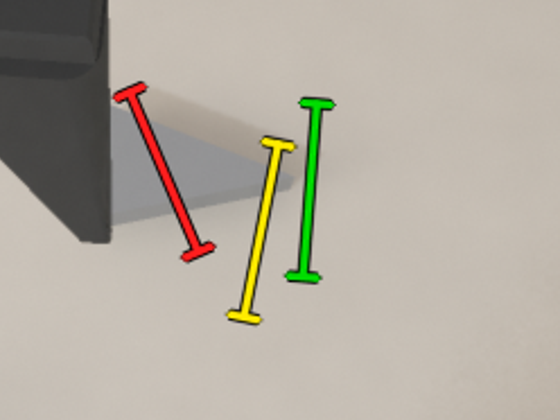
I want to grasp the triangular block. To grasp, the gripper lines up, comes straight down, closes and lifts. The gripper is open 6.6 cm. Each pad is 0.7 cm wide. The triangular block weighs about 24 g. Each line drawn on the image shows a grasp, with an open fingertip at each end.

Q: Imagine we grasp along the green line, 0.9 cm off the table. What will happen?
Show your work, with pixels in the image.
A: Open fingertips: [302, 276] and [316, 103]
Way in: clear.
Between the pads: nothing. They close 0.3 cm to the side of it.
Answer: The fingers miss it, and close on air.
